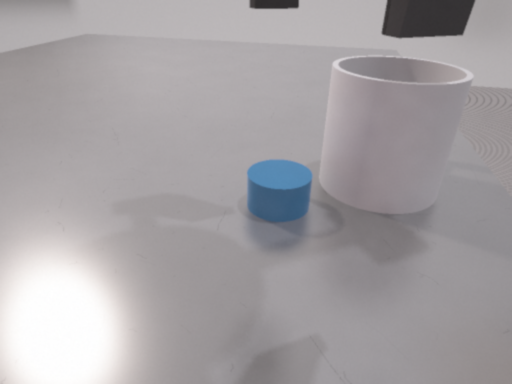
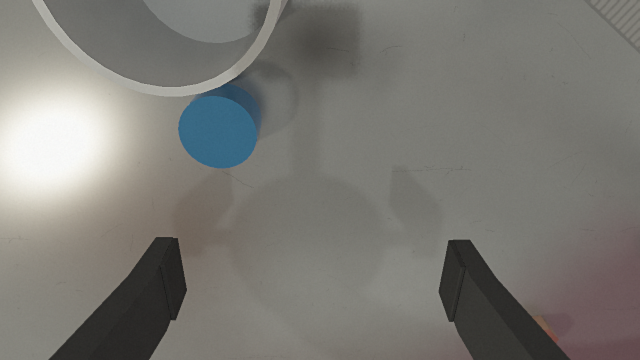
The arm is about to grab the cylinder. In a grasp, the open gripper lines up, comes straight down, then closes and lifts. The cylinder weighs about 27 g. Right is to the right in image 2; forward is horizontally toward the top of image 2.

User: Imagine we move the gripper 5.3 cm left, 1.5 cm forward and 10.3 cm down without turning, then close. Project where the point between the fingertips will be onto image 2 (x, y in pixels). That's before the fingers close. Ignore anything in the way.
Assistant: [216, 119]

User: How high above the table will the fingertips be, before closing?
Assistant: 1.3 cm

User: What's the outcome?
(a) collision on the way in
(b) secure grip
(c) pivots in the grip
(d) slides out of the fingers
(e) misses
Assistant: b
